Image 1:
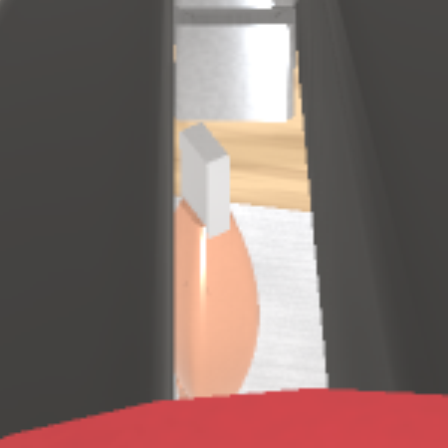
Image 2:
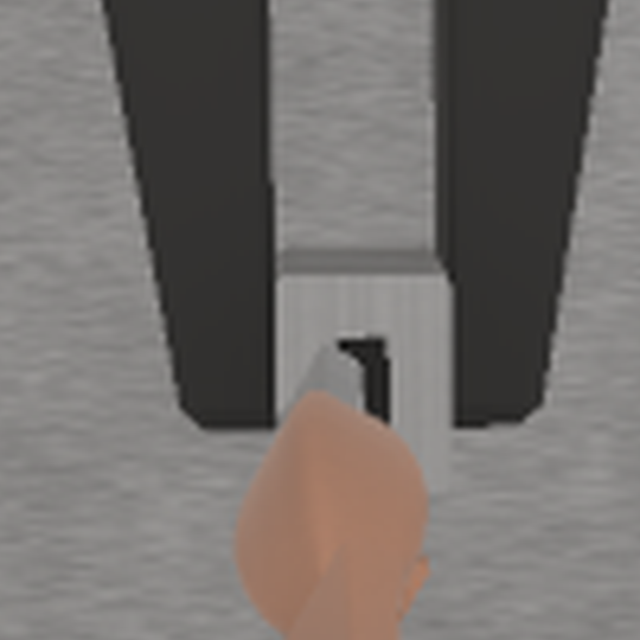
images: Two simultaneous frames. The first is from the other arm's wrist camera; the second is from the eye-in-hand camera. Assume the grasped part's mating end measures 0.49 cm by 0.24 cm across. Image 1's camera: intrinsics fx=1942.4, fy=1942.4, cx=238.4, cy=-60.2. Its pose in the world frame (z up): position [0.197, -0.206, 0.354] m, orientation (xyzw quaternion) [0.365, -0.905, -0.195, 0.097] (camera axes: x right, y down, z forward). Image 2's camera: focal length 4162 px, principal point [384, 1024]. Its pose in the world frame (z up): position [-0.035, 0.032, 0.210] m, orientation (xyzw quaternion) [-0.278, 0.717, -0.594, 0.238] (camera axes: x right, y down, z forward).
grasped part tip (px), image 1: [204, 142]
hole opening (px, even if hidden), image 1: [232, 79]
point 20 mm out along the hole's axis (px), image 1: [232, 257]
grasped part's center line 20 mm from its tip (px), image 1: [206, 284]
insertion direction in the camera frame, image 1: [0.00, -0.87, -0.49]
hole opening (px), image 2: [363, 385]
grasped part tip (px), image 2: [320, 386]
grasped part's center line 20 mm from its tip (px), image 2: [329, 500]
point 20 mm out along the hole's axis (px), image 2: [370, 424]
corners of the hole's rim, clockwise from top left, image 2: [338, 339], [387, 338], [388, 431], [340, 432]
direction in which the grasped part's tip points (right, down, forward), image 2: [-0.04, -0.44, 0.90]
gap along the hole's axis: 6.3 mm
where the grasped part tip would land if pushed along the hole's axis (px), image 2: [319, 375]
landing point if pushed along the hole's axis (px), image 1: [204, 83]
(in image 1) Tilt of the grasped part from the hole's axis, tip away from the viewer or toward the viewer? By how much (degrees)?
11° toward
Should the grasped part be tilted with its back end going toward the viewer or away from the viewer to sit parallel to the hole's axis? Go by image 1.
toward
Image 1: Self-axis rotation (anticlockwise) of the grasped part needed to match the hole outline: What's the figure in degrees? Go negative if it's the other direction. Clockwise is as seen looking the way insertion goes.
+29
